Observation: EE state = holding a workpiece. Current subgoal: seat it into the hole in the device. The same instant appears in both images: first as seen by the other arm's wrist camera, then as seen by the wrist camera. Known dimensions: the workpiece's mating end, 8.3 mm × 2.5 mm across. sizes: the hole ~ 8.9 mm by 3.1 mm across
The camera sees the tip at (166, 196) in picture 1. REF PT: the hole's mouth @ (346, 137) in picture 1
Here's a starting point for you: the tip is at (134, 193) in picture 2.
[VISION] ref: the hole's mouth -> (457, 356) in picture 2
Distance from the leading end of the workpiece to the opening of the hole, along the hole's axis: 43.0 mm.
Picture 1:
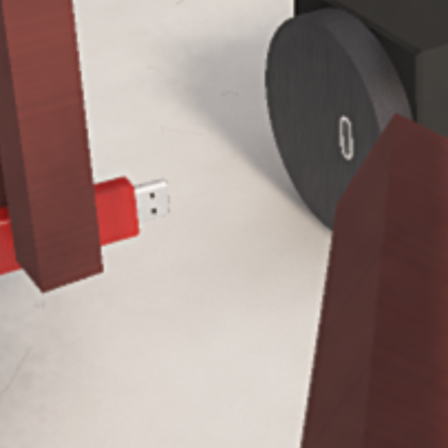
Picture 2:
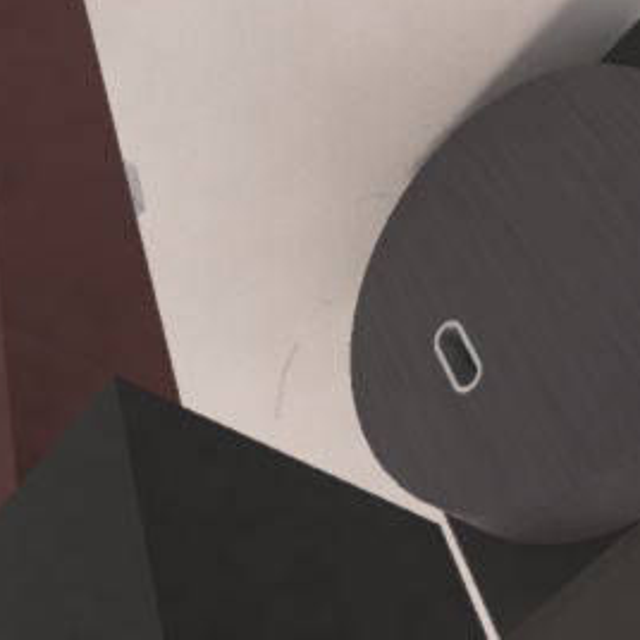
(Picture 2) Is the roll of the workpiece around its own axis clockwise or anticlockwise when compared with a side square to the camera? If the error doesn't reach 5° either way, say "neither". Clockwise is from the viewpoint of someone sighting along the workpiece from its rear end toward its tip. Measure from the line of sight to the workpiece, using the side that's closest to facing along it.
clockwise
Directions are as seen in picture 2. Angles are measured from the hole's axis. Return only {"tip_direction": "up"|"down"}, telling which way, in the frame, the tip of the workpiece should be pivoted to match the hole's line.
{"tip_direction": "up"}
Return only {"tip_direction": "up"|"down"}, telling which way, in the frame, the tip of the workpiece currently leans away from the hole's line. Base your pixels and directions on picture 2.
{"tip_direction": "down"}
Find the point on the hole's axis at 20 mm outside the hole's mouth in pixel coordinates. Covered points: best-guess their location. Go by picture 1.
(266, 163)
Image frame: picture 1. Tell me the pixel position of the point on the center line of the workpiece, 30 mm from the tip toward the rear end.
(17, 237)
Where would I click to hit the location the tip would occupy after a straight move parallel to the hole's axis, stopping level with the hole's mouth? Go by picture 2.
(457, 355)
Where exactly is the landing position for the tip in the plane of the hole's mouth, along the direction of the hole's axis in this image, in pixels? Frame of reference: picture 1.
(346, 138)
